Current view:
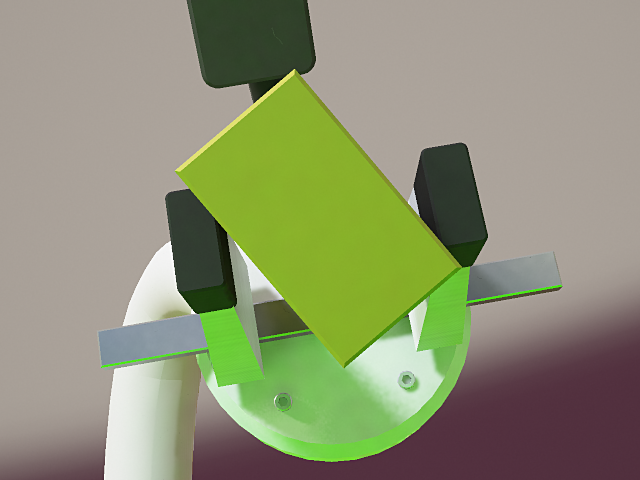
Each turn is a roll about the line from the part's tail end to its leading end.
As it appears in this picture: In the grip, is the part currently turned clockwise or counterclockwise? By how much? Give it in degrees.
31° counterclockwise
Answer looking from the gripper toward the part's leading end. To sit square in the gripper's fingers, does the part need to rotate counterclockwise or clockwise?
Counterclockwise
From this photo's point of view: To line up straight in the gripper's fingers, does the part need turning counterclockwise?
No
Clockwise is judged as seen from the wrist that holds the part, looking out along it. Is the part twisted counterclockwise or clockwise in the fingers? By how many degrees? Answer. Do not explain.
31° clockwise
